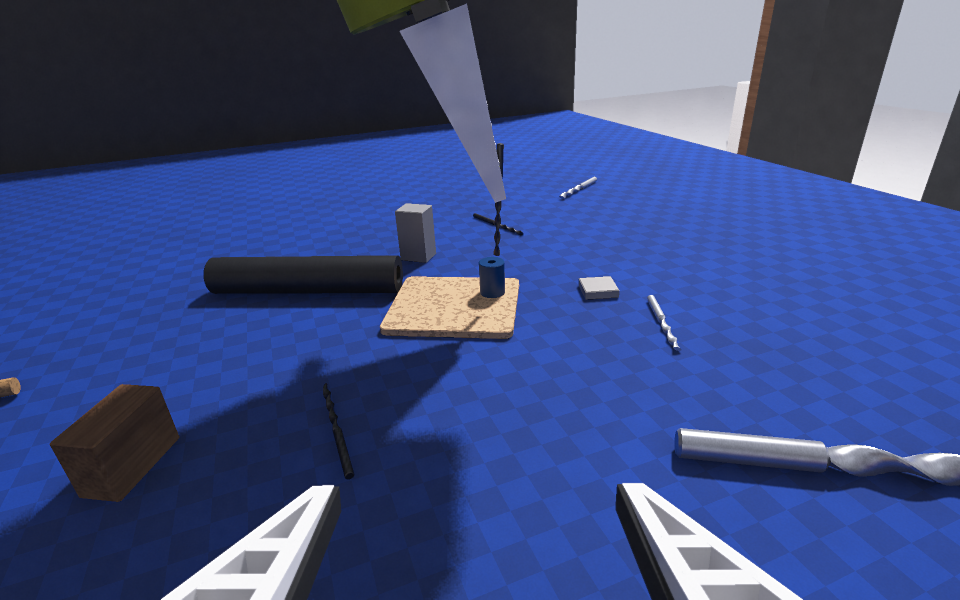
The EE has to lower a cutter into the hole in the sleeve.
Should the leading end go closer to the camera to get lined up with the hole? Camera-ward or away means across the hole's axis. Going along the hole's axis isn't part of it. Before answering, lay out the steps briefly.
Leading end at (496, 255), hole at (491, 261)
Gap along the axis ≈ 8.5 mm
Pushed straight in, it lands at (497, 268)
Its miss has a component of 7.1 px closer to the camera
Scale that way ≈ 0.69 px/mm
Offset = 7.1 / 0.69 = 10.3 mm
Answer: No
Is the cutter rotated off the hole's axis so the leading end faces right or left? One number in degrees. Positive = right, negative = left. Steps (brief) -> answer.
Leading end at (496, 255)
50 mm back along its center line: (499, 169)
If it were straight, that would be at (493, 169)
The difference has a component of 5.6 px right
At about 1.85 px/mm, that's 5.6 / 1.85 = 3.0 mm
Its top leans asin(3.0 / 50) = 3° that way, so its leading end points left
Answer: -3
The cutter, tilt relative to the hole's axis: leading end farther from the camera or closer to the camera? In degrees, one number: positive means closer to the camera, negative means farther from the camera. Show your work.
If it were straight, the cutter would be seen about 67° from end-on
It's seen about 68° from end-on
Its top leans 68 - 67 = 1° farther from the camera, so its leading end points closer to the camera
Answer: +1
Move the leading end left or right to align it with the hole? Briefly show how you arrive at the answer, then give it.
Leading end at (496, 255), hole at (491, 261)
Gap along the axis ≈ 8.5 mm
Pushed straight in, it lands at (497, 268)
Its miss has a component of 5.3 px right
Scale that way ≈ 1.67 px/mm
Offset = 5.3 / 1.67 = 3.2 mm
Answer: Left
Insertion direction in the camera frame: [0.04, 0.88, 0.47]
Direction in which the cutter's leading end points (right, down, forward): [-0.02, 0.89, 0.45]
